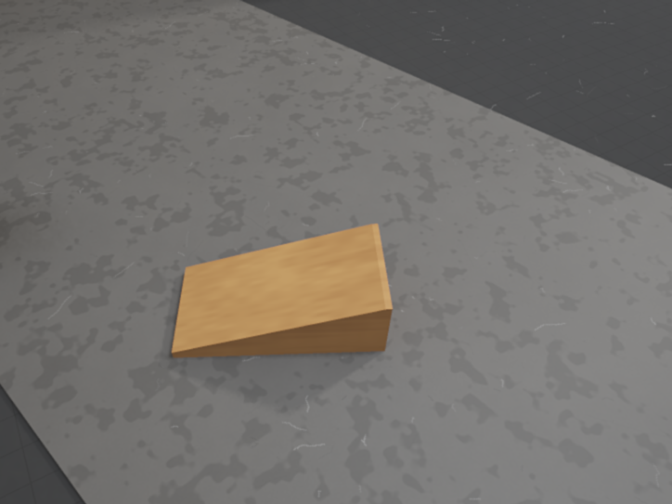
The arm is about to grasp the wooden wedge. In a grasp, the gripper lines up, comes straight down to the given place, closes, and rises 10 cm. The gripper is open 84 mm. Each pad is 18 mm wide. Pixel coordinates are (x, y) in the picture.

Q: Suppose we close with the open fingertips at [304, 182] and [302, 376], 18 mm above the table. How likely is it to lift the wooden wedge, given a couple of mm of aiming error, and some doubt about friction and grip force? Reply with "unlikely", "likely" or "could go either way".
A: could go either way
